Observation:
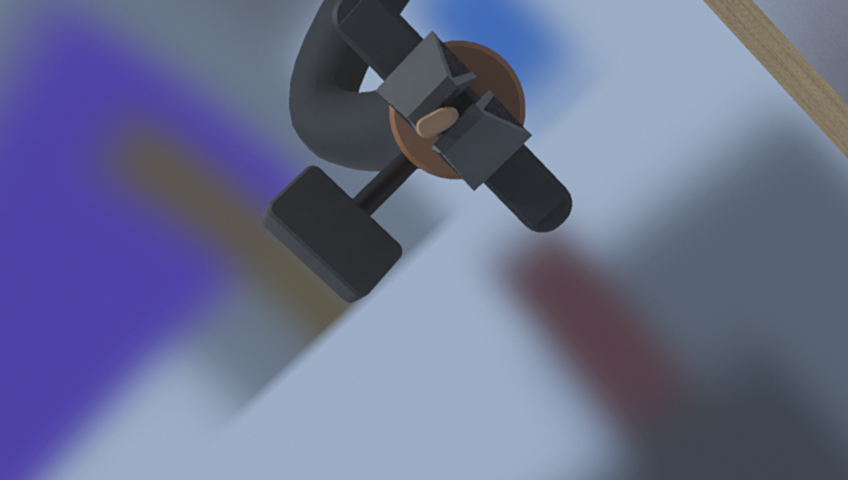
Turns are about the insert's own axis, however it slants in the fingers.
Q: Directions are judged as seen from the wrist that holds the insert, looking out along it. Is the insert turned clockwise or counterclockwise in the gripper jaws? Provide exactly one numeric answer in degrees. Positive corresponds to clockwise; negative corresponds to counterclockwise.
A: -17
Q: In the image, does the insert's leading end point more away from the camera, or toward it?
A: Toward
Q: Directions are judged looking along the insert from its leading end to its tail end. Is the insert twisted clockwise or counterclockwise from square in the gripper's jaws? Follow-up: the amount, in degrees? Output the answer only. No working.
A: Clockwise, 17°
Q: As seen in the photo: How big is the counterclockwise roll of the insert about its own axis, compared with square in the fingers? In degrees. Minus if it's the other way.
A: -17
